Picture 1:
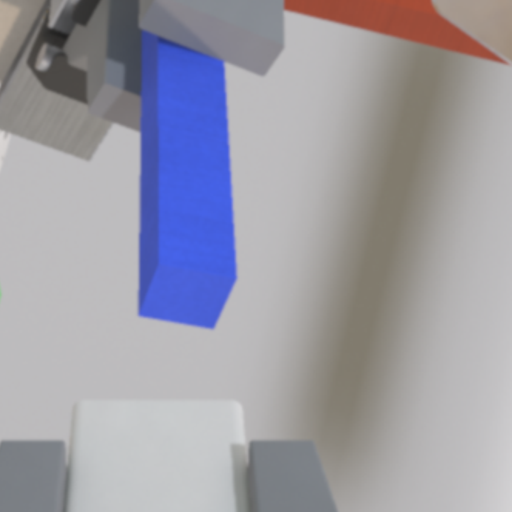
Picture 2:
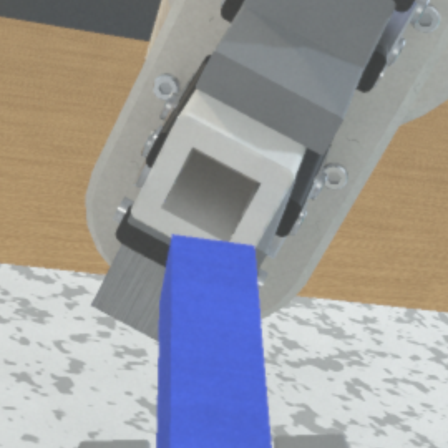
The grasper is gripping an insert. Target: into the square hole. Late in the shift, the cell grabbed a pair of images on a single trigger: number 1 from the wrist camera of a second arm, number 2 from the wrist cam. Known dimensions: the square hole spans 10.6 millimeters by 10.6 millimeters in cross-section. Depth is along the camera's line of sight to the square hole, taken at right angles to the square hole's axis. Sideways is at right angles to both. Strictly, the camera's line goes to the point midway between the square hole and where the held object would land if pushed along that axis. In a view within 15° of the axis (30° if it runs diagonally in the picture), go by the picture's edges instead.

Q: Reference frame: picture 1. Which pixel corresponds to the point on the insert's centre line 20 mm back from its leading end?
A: (184, 185)
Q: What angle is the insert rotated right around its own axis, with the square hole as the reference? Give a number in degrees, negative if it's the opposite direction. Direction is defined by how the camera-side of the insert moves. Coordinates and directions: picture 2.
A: -15
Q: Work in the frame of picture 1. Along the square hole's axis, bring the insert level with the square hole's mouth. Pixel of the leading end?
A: (191, 435)
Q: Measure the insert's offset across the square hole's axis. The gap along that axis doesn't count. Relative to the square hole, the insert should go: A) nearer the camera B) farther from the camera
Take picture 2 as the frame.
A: B
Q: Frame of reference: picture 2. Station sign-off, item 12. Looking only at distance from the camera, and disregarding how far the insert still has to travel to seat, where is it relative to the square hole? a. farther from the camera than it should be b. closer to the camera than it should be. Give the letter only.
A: b
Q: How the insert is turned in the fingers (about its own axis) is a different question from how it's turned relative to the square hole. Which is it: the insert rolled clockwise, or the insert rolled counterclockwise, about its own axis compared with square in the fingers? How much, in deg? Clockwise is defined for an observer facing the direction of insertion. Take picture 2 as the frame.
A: 11 degrees clockwise
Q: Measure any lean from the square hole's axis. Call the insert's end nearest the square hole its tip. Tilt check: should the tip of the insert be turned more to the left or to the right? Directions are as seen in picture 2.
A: right
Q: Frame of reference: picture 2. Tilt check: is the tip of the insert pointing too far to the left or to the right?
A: left
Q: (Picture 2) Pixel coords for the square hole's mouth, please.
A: (210, 195)
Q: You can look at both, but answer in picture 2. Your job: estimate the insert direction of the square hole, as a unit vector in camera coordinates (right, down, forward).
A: [0.23, -0.38, 0.90]
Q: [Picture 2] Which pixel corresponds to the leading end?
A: (206, 274)
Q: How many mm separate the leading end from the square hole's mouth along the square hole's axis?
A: 26.0 mm
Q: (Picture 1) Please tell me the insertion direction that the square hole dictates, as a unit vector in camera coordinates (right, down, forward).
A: [0.00, 0.49, -0.87]
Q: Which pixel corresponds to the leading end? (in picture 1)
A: (186, 297)
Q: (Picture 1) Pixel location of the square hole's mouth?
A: (157, 463)
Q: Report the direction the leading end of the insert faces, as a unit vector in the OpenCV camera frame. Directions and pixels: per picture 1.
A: [0.00, 0.69, -0.72]
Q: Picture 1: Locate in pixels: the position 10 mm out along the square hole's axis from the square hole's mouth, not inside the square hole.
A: (157, 404)
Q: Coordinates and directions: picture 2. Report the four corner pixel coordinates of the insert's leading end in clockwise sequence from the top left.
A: (172, 234), (254, 245), (239, 313), (159, 302)
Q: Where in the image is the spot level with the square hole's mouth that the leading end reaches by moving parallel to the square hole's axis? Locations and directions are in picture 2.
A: (247, 188)
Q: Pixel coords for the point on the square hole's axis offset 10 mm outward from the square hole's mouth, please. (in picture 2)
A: (194, 226)
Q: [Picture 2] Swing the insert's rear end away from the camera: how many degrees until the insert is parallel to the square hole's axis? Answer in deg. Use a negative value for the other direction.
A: 0
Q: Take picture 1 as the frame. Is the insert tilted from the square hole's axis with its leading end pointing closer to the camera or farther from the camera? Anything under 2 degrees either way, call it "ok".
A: Farther
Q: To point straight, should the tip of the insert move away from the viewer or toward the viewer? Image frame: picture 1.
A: toward
